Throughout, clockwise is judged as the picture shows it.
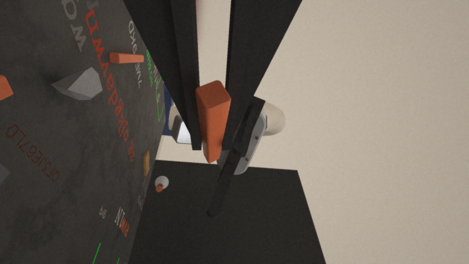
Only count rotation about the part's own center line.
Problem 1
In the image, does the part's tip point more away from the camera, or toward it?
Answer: away

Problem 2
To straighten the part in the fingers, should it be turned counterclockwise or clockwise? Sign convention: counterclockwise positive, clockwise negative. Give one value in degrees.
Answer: -27

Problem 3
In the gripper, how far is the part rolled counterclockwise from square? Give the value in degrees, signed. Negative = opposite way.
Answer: 27
